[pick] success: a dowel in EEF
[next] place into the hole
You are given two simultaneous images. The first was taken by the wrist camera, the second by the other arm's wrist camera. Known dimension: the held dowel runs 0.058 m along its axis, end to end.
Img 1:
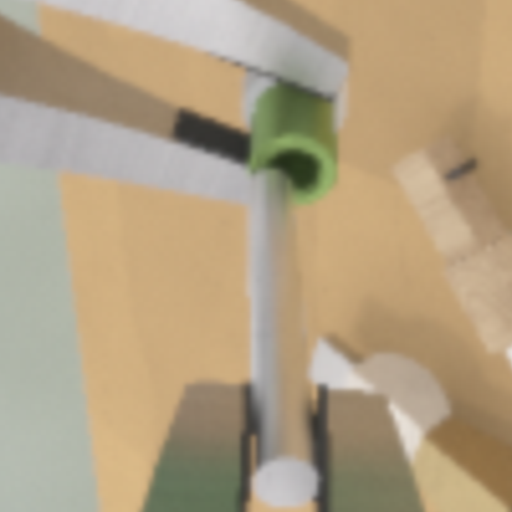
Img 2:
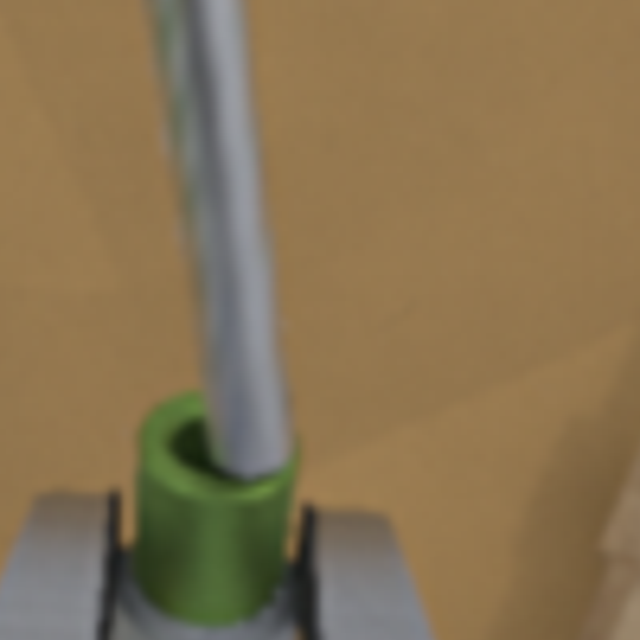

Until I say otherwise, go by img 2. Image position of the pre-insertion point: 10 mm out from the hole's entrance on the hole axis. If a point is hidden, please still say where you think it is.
[228, 335]
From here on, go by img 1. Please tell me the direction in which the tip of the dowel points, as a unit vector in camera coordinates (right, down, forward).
[0.02, -0.50, 0.87]
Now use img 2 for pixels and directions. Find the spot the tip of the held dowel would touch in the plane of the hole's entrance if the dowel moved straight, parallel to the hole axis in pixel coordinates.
[250, 463]
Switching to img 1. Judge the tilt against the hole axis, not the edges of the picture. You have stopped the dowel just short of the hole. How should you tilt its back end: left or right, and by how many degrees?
Left, 3°
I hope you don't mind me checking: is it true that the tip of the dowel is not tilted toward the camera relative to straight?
Yes
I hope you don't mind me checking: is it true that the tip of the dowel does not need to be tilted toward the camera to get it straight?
No
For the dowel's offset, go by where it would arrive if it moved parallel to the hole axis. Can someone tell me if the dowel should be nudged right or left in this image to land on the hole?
It should be nudged right.
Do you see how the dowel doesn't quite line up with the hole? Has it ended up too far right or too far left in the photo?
It's ended up too far left.
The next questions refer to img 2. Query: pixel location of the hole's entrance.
[219, 438]
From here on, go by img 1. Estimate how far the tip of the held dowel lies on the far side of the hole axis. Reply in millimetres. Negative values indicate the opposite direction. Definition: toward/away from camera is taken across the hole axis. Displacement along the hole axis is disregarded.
1.3
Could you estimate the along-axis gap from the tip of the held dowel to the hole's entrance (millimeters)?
1.9 mm
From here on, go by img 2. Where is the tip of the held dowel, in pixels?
[252, 444]
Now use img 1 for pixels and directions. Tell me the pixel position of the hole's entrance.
[293, 173]
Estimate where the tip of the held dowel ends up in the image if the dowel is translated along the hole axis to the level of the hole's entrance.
[270, 180]
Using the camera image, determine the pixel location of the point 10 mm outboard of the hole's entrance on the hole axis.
[293, 220]
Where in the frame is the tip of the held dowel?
[270, 189]
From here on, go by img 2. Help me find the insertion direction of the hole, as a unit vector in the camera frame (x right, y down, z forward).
[-0.03, 0.82, 0.57]
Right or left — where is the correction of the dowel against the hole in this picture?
Left
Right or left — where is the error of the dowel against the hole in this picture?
Right
